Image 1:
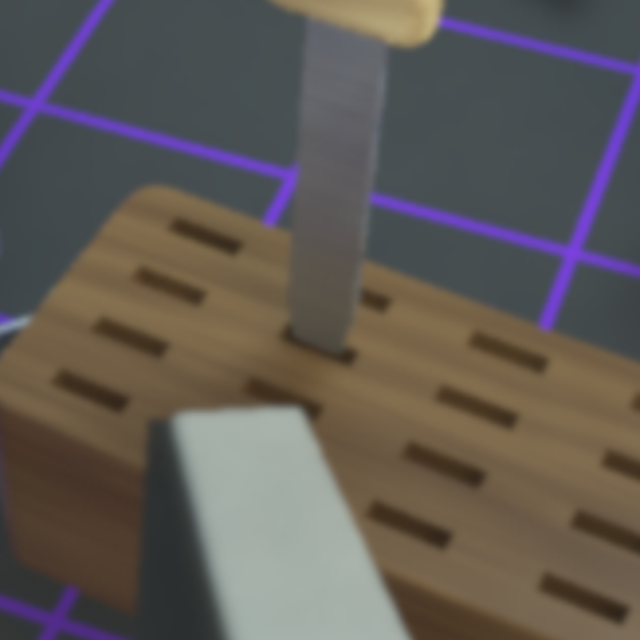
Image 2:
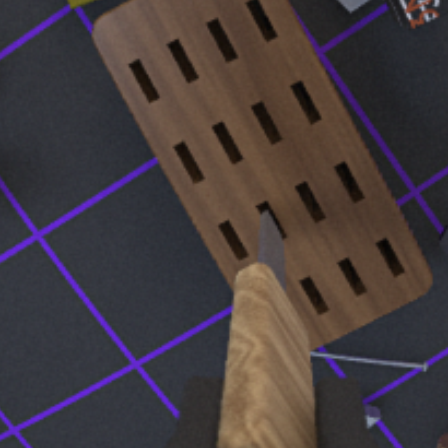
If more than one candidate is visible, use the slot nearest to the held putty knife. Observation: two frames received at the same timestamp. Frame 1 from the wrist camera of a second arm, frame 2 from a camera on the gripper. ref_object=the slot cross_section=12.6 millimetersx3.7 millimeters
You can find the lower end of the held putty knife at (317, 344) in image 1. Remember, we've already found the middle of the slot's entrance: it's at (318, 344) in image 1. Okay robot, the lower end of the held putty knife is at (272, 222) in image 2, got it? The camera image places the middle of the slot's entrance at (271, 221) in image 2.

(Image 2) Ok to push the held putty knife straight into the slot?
Yes. It's lined up and straight, so push it straight in.
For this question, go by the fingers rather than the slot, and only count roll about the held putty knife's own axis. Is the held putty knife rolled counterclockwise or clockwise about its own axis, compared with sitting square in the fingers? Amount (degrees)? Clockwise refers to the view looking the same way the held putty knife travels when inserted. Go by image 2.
28° counterclockwise
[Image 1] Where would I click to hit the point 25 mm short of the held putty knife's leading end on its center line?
(329, 226)
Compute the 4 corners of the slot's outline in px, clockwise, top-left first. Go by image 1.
(286, 322), (360, 351), (350, 367), (276, 337)
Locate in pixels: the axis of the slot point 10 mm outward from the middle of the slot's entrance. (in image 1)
(322, 299)
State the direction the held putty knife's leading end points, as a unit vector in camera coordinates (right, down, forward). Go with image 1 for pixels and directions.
[0.01, 0.58, 0.82]
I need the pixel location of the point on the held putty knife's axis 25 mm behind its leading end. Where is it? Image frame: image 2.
(272, 251)
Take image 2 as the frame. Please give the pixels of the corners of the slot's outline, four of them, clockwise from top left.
(255, 206), (267, 200), (287, 237), (276, 242)
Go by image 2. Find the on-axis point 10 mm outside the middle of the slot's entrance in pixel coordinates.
(271, 232)
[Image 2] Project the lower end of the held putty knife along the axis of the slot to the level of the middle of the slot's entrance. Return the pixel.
(272, 221)
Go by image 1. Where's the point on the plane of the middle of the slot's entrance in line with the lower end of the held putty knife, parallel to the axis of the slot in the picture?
(317, 344)
